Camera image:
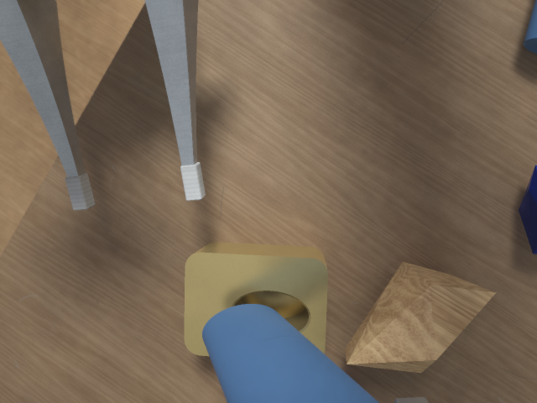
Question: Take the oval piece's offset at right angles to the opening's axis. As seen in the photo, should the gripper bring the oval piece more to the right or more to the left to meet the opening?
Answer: It should bring it more to the right.
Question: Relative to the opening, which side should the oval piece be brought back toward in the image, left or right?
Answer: Right
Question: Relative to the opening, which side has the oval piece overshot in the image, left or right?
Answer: Left
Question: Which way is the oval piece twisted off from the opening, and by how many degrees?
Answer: Counterclockwise, 5°
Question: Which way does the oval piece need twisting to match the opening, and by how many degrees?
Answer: Clockwise, 5°
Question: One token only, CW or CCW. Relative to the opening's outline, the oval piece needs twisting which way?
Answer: CW
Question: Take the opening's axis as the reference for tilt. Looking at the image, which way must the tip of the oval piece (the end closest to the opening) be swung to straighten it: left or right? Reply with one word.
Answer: right
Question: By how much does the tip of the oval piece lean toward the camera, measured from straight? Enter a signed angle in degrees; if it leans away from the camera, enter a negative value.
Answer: -11°
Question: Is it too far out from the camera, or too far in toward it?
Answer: Too far out from the camera, 6 mm.
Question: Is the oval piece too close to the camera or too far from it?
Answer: Too far
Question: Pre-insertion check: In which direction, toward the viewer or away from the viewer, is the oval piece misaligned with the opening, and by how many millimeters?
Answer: Away from the viewer, 6 mm
